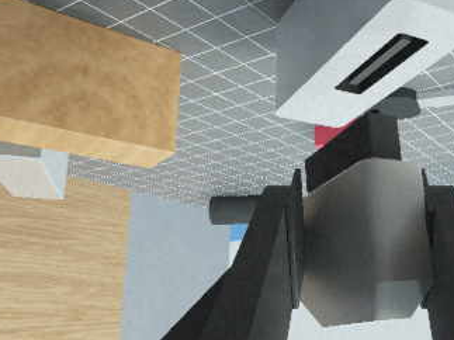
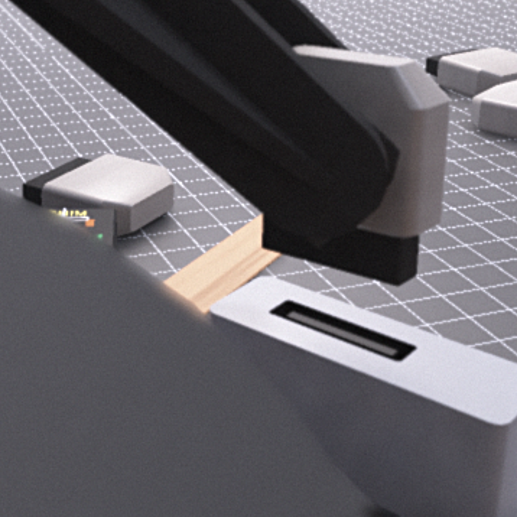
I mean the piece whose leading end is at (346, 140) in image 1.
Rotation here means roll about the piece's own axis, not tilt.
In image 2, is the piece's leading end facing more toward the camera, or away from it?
away
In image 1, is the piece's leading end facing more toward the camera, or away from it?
away
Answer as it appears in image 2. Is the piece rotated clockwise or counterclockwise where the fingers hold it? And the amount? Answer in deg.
clockwise, 30°
